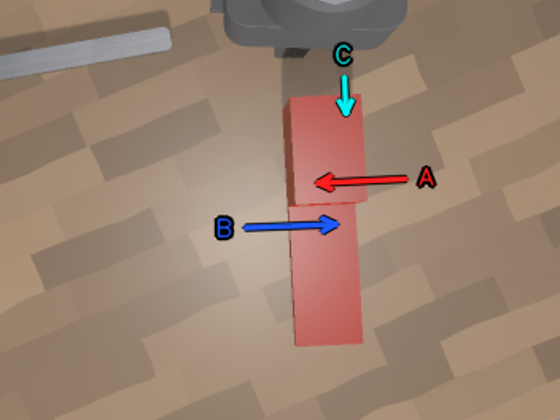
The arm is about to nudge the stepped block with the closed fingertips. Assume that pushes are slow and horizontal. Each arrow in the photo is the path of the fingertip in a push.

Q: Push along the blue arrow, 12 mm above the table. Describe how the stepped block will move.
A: It slides, and turns counterclockwise by about 30° (seen from above).
